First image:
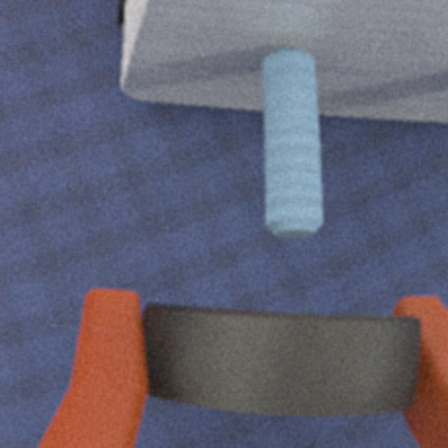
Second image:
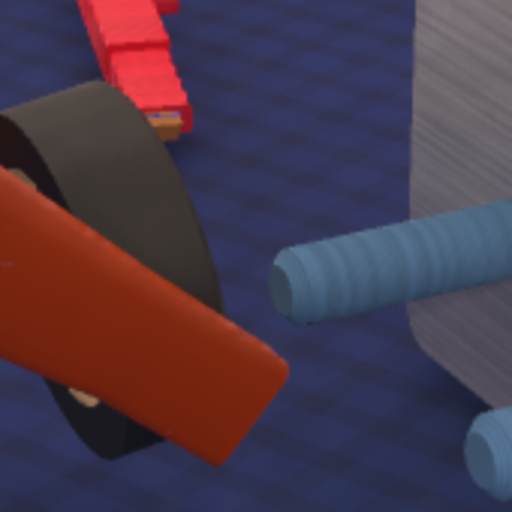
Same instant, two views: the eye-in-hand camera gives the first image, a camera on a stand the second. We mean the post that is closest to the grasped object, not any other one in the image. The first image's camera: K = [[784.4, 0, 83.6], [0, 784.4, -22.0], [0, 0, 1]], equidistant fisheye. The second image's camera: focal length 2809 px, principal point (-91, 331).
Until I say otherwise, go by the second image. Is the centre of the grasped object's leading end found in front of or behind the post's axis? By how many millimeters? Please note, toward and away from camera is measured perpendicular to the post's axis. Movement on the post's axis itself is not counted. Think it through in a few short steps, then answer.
The second image: leading end at (155, 251), post at (280, 290)
The first image: leading end at (283, 312), post at (294, 234)
Let g be the gap along the axis, d the offset away from the second image's camera, and s the offset downward in the second image
s ≈ -7.6 mm
In the second image it looks 12.8 mm out along the axis: 0.91 g + 0.42 d + 0.01 s = 12.8
In the first image it looks -1.8 mm across the axis (right is positive): -0.99 d + 0.17 s = -1.8
Solving: g = 13.9 mm, d = 0.5 mm
Answer: 0.5 mm behind

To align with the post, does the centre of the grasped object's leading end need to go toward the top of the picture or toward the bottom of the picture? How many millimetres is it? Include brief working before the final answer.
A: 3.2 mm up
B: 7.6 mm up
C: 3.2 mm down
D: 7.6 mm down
Leading end at (155, 251), post at (280, 290)
Gap along the axis ≈ 13.9 mm
Pushed straight on, it lands at (264, 227)
Its miss has a component of 65.6 px toward the top of the picture
Scale that way ≈ 8.64 px/mm
Offset = 65.6 / 8.64 = 7.6 mm
Answer: D

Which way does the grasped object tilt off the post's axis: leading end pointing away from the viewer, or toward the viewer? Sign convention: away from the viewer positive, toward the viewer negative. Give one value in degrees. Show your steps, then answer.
If it were straight, the grasped object would be seen about 68° from end-on
It's seen about 74° from end-on
Its rear end leans 74 - 68 = 6° away from the viewer, so its leading end points toward the viewer
Answer: -6

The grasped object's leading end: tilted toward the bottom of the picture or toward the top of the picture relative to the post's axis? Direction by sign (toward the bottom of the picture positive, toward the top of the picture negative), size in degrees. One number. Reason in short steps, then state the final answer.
Leading end at (155, 251)
10 mm back along its center line: (75, 279)
If it were straight, that would be at (75, 268)
The difference has a component of 10.0 px toward the bottom of the picture
At about 8.81 px/mm, that's 10.0 / 8.81 = 1.1 mm
Its rear end leans asin(1.1 / 10) = 6° that way, so its leading end points toward the top of the picture
Answer: -6

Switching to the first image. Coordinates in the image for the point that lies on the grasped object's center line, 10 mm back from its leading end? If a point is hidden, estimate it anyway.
(276, 377)

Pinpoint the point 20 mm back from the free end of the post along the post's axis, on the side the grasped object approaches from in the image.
(295, 355)

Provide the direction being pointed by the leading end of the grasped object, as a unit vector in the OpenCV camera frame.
[0.12, -0.91, 0.39]

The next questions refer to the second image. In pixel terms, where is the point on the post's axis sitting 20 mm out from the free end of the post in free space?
(123, 326)

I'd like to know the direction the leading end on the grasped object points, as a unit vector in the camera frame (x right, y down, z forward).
[0.93, -0.32, 0.19]

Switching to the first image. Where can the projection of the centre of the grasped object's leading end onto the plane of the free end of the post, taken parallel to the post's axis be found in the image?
(282, 223)

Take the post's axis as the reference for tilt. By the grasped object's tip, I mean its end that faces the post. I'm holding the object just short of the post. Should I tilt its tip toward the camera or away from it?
Away from the camera.

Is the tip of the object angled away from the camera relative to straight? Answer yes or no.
no

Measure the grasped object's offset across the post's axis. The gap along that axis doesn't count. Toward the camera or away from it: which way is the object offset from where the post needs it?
Toward

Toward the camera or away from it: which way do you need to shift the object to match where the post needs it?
Away
